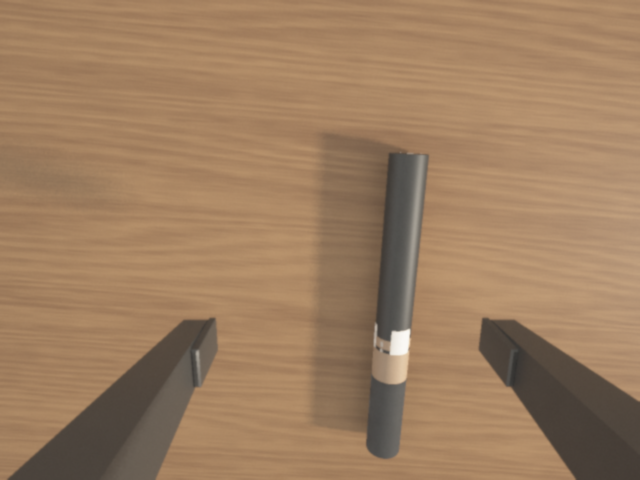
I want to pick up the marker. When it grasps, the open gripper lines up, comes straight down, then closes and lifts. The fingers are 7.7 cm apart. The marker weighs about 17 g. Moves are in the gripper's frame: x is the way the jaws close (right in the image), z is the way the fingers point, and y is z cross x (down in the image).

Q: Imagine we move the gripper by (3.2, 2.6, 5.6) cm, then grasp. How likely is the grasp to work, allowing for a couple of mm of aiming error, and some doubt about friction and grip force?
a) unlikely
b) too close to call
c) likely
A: b
